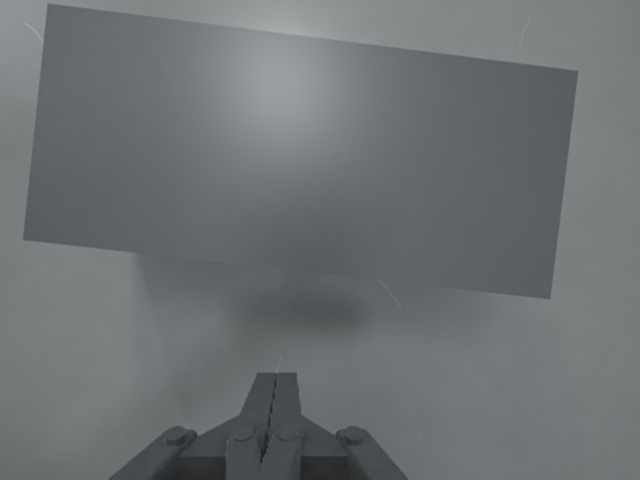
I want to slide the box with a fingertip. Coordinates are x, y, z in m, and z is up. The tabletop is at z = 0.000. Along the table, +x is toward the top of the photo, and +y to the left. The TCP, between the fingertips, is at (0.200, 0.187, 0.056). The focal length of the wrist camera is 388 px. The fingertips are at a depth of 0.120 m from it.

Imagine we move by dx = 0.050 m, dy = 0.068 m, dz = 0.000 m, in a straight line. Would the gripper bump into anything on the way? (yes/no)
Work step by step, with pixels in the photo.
Path of the gripper's tip: (277, 400) to (52, 238)
Height above the table: 0.056 m to 0.056 m
After 0.065 m, a finger hits the box at (119, 246).
Answer: yes
